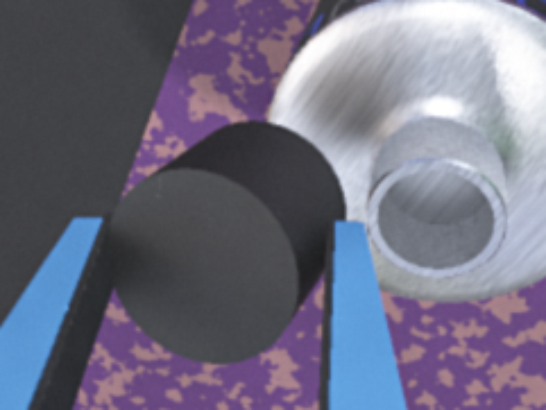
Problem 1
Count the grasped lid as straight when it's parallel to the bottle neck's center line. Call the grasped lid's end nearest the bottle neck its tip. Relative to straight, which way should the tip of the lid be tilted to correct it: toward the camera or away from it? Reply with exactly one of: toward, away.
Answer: toward
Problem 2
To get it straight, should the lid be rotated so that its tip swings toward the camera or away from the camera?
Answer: Toward the camera
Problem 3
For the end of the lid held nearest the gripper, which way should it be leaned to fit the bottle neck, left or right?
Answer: right
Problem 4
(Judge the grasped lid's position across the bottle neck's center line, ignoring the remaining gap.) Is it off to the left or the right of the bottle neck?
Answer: left
